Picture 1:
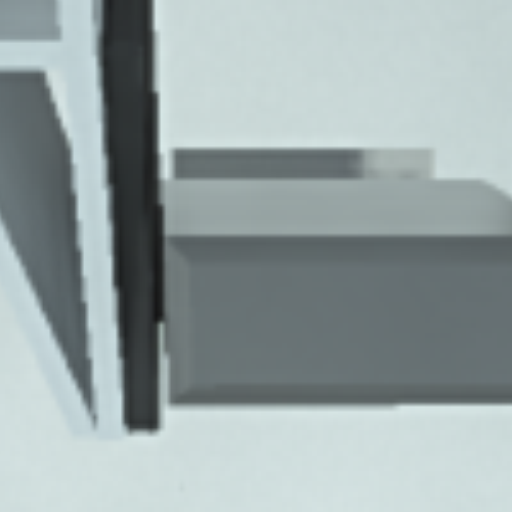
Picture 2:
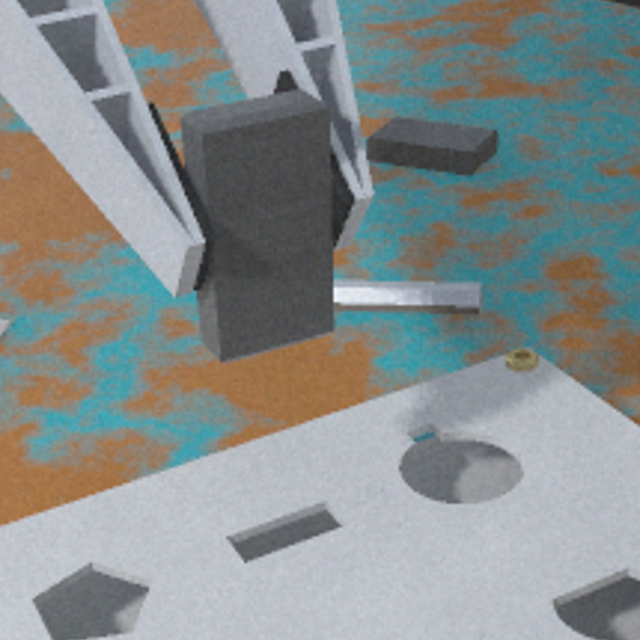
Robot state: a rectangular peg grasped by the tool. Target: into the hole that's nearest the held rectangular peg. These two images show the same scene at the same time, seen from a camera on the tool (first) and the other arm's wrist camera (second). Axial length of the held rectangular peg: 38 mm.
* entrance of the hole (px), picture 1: (302, 208)
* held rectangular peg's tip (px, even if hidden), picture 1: (319, 246)
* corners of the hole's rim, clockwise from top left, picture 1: (171, 149), (435, 149), (431, 265), (173, 265)
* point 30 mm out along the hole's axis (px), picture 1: (310, 247)
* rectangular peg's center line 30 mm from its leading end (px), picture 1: (356, 304)
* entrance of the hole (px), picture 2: (286, 530)
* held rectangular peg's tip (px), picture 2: (268, 342)
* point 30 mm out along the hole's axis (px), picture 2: (272, 389)
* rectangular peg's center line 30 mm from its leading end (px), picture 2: (257, 161)
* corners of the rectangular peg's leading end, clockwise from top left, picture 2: (211, 348), (308, 322), (324, 336), (225, 363)
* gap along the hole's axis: 38.3 mm
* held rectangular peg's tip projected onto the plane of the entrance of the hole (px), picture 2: (286, 527)
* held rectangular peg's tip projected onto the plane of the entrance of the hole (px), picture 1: (308, 196)

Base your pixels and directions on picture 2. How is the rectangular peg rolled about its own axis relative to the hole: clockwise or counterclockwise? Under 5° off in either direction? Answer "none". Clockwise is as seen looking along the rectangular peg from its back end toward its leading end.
none

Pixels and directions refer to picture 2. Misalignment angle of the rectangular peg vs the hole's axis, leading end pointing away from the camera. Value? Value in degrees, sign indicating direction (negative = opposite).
-1

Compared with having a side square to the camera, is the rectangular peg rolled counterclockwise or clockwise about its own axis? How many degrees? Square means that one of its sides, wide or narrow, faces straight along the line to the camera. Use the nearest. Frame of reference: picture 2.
counterclockwise, 24°

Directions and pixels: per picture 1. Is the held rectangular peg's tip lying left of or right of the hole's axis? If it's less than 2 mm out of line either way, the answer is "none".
none
